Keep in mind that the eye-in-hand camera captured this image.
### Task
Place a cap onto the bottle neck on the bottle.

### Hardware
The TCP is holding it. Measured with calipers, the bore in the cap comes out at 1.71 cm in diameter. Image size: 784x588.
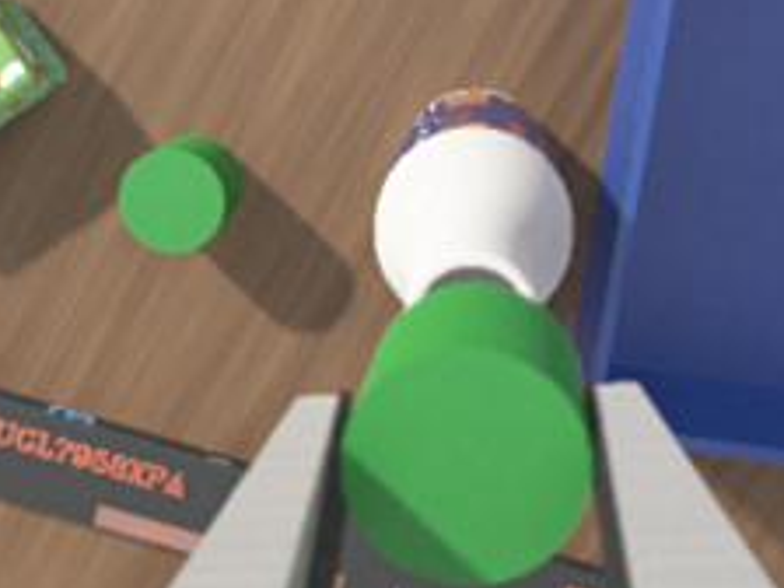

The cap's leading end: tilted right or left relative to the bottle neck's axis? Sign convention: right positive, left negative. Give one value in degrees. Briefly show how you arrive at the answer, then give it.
Leading end at [476, 383]
20 mm back along its center line: [466, 459]
If it were straight, that would be at [475, 458]
The difference has a component of 8.7 px left
At about 12.1 px/mm, that's 8.7 / 12.1 = 0.7 mm
Its rear end leans asin(0.7 / 20) = 2° that way, so its leading end points right
=> +2

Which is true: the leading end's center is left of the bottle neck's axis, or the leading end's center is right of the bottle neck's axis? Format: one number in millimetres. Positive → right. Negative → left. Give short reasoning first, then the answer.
Leading end at [476, 383], bottle neck at [471, 319]
Gap along the axis ≈ 23.6 mm
Pushed straight on, it lands at [477, 319]
Its miss has a component of 5.5 px right
Scale that way ≈ 8.63 px/mm
Offset = 5.5 / 8.63 = 0.6 mm
=> +0.6

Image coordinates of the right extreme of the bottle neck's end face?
[539, 320]

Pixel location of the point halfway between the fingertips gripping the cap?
[468, 416]

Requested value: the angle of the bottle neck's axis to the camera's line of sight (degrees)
15

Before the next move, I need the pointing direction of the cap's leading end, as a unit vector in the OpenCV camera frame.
[0.05, -0.19, 0.98]
